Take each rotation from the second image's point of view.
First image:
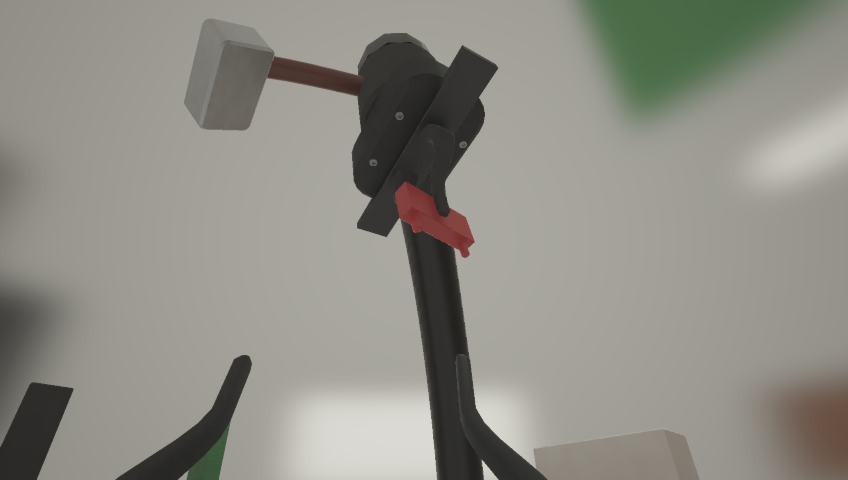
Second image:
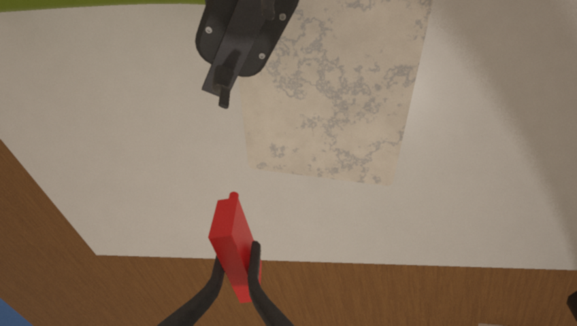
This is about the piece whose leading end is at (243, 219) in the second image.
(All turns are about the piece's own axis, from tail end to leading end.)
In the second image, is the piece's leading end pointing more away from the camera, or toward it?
away

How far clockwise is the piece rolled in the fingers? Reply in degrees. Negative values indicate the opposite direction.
-11

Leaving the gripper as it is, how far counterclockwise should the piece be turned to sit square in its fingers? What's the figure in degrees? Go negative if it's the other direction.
-11
